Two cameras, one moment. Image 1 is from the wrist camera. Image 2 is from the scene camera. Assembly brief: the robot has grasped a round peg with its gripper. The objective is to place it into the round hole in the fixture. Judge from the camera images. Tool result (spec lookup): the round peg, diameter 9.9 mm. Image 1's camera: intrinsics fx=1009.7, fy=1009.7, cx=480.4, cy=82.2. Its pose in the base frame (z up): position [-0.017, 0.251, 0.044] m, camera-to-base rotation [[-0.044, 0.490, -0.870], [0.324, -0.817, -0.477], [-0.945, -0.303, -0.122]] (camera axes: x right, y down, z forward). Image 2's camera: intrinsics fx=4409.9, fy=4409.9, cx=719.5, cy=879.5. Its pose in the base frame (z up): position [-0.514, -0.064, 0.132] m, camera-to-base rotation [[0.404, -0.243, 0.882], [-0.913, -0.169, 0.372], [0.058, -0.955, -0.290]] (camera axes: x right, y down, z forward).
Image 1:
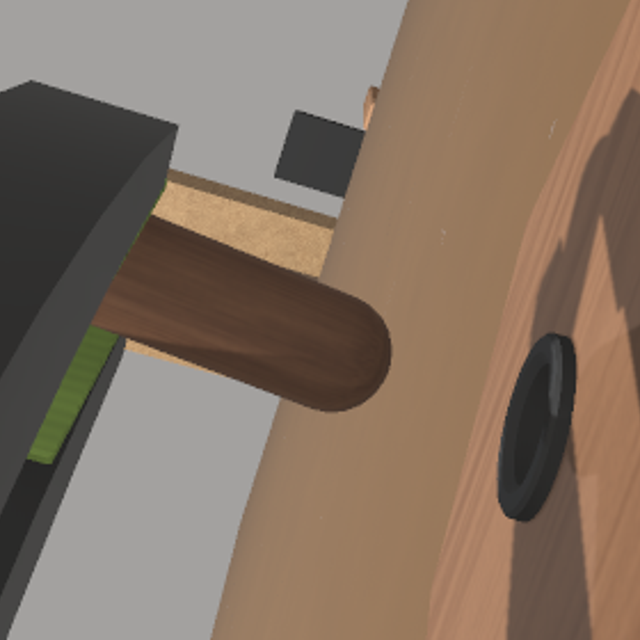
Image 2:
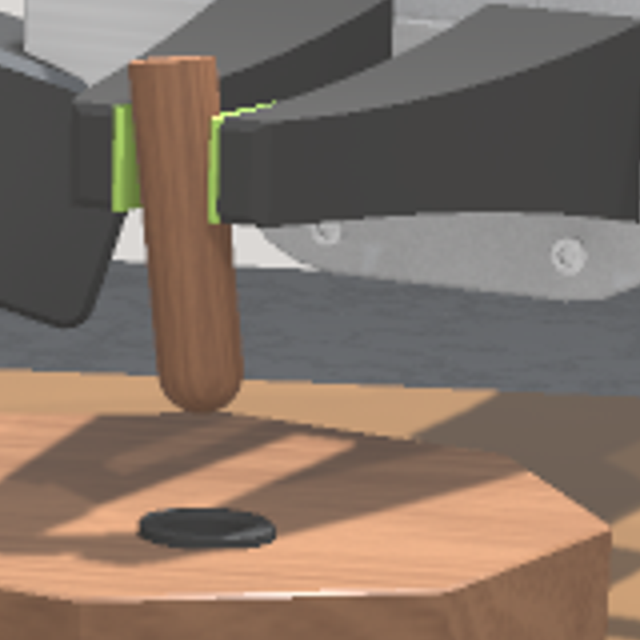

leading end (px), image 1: (385, 372)
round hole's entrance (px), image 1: (525, 421)
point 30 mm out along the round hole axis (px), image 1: (187, 326)
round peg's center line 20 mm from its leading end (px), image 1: (166, 286)
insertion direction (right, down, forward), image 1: [0.95, 0.30, 0.12]
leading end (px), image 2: (204, 413)
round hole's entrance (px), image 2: (206, 521)
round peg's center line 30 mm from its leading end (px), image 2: (179, 148)
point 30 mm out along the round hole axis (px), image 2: (213, 262)
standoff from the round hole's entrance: 12.8 mm
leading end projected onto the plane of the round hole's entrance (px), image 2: (202, 523)
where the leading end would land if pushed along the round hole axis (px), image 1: (525, 411)

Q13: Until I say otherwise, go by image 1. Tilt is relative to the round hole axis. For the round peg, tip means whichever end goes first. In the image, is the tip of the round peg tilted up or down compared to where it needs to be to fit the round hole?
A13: down

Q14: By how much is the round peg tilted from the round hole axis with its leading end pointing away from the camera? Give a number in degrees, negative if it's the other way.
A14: 5.4

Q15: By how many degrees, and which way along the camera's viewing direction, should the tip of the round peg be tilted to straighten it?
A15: 5.4° toward the camera
